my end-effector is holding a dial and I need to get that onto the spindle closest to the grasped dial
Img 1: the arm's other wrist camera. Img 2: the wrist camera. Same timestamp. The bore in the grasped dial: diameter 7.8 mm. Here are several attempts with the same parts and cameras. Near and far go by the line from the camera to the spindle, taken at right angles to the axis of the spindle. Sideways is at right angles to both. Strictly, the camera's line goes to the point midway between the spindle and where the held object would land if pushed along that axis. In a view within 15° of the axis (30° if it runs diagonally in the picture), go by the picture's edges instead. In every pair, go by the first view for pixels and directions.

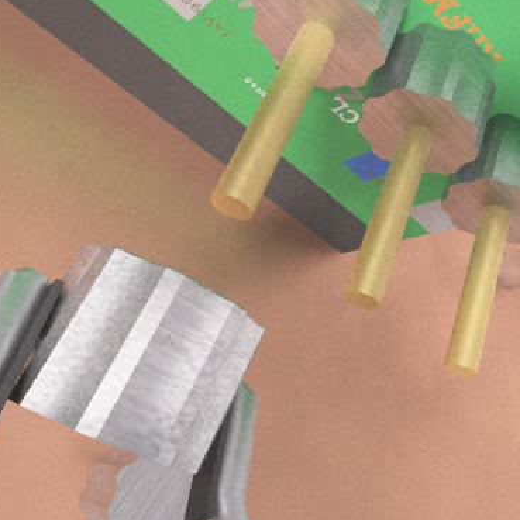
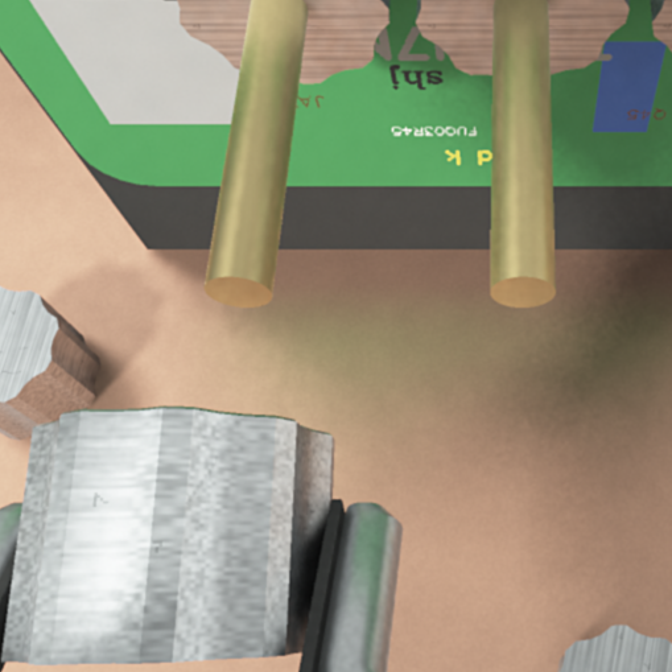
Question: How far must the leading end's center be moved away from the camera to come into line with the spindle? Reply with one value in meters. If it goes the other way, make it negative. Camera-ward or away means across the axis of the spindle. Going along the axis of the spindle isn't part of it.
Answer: 0.002
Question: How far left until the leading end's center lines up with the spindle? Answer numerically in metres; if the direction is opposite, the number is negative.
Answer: -0.002
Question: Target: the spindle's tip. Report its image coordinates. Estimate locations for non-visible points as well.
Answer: (231, 207)
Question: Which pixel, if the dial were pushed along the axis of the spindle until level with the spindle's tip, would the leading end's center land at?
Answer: (224, 198)

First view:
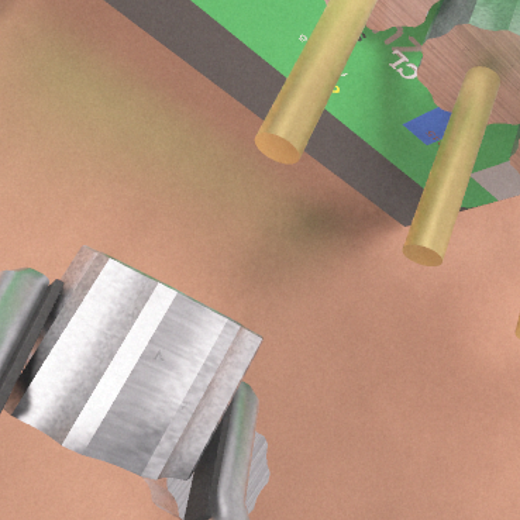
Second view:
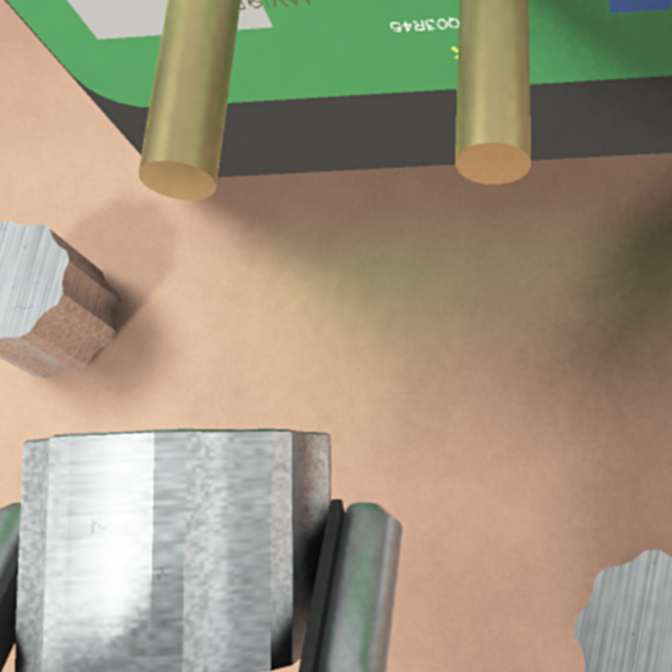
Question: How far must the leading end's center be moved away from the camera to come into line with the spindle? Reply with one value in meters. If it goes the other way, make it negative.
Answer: -0.009
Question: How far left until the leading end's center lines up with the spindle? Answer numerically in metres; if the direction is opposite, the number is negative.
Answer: -0.003
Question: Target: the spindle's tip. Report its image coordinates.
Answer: (277, 148)
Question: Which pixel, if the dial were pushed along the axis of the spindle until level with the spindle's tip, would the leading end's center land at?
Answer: (246, 164)

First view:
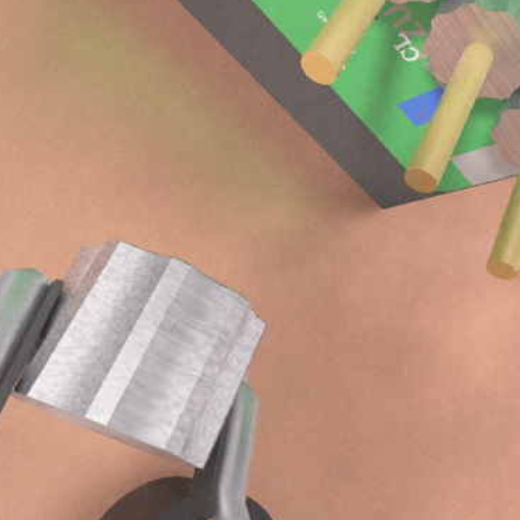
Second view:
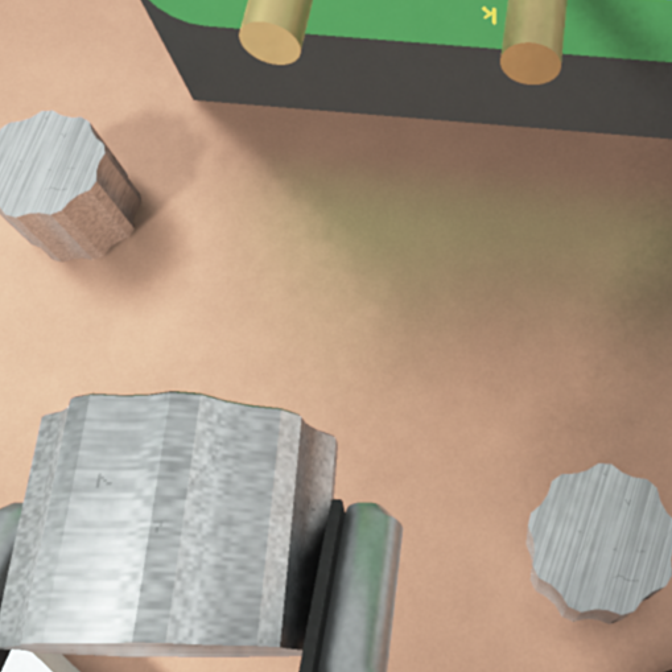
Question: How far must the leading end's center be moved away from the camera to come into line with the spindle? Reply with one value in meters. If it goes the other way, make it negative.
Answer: -0.003
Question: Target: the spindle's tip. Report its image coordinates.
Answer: (318, 68)
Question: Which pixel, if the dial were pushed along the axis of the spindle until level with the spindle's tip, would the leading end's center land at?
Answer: (315, 79)

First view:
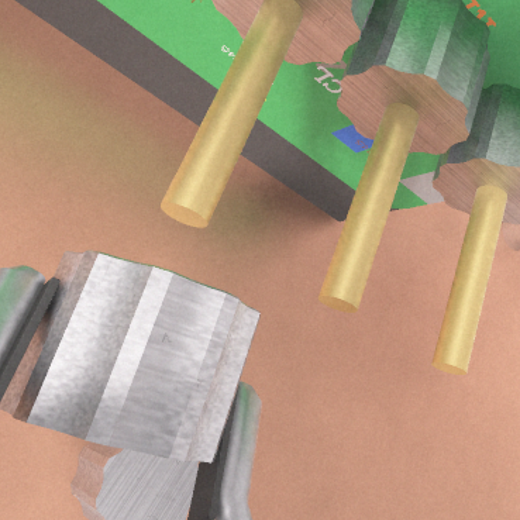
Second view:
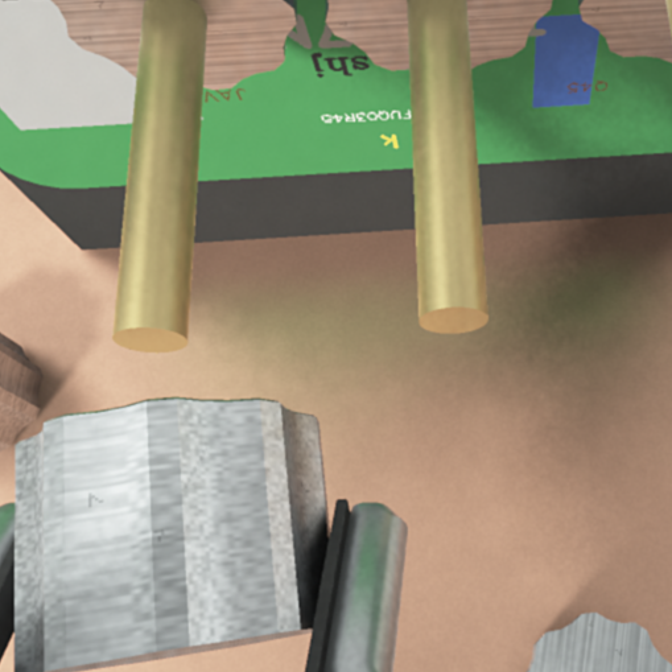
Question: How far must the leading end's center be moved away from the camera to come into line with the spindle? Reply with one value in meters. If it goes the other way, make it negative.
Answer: -0.002
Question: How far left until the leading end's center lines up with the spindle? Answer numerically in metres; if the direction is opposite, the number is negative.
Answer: 0.002
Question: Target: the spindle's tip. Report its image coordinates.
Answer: (184, 215)
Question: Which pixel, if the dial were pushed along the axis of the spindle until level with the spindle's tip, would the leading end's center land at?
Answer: (194, 225)
